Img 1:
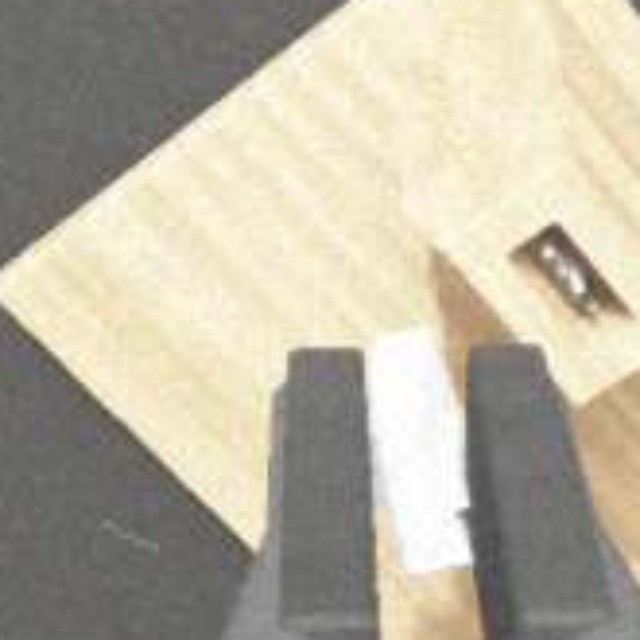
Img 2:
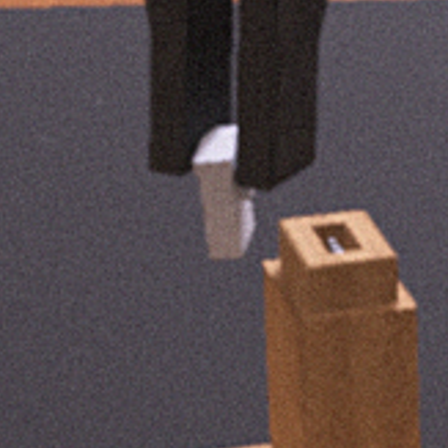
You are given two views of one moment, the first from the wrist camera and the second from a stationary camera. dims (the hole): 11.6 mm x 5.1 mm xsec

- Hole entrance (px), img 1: [573, 289]
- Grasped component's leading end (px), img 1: [422, 385]
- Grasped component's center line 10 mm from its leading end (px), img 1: [416, 464]
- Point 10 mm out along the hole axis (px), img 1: [587, 356]
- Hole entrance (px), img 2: [336, 237]
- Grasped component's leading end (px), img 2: [232, 243]
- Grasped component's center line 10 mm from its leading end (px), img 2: [223, 175]
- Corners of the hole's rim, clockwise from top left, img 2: [309, 225], [345, 221], [364, 250], [328, 254]
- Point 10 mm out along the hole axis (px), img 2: [334, 168]
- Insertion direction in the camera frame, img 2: [0.01, 0.96, 0.27]
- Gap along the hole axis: 1 mm
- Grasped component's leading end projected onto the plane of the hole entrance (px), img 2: [232, 248]
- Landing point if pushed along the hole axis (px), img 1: [422, 381]

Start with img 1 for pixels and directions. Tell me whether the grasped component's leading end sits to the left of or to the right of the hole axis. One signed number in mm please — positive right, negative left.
-13

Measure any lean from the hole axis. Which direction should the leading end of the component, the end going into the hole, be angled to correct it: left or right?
left

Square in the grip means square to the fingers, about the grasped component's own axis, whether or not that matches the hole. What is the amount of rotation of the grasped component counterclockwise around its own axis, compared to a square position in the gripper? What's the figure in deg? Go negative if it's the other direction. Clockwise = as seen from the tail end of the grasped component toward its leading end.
19

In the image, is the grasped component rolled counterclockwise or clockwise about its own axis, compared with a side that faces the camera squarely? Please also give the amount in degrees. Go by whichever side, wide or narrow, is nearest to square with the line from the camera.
Counterclockwise, 22 degrees

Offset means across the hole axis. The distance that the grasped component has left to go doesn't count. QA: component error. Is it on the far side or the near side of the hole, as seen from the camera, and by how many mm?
Far side, 7 mm

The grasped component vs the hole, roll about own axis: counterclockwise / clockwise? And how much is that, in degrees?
Clockwise, 19 degrees

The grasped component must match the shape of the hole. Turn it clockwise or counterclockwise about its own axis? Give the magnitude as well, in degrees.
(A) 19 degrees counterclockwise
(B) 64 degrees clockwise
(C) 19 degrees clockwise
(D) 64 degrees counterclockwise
A

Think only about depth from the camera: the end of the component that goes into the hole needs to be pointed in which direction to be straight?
Away from the camera

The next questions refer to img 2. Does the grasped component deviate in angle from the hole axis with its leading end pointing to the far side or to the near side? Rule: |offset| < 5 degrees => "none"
none
